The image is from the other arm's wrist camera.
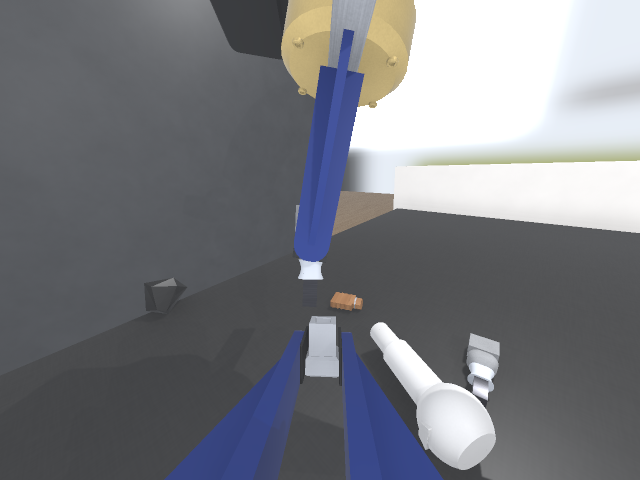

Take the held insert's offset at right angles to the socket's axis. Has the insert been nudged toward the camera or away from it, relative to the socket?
Away from it
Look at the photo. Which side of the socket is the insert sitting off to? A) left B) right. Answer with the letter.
A
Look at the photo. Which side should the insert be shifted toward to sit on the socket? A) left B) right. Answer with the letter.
B
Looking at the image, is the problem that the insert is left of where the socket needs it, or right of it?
It's left of it.
